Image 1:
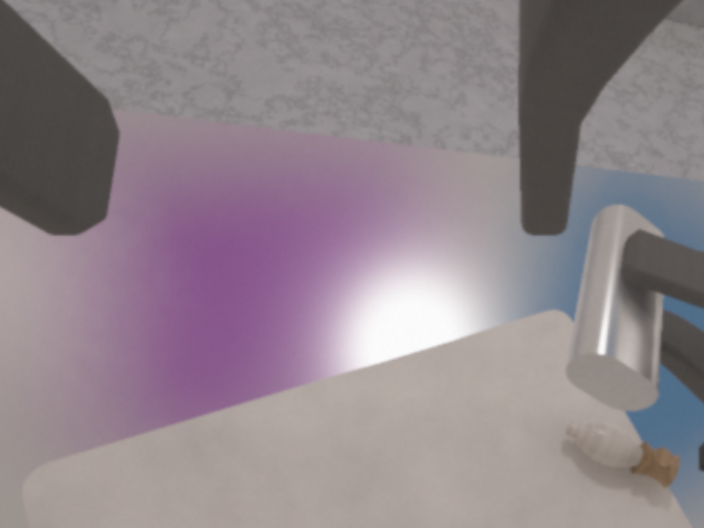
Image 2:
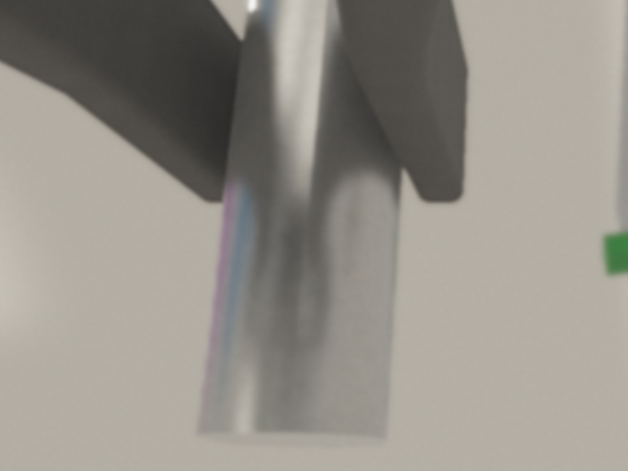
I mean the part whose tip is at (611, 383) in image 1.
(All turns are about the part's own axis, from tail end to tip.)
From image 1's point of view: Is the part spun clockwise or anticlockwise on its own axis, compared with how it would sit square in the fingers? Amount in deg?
clockwise, 19.2°
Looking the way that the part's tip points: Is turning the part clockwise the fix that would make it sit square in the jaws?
yes
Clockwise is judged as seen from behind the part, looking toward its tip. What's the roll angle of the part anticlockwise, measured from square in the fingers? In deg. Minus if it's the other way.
19.2
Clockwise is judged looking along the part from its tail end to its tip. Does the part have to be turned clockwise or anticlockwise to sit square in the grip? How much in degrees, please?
clockwise, 19.2°
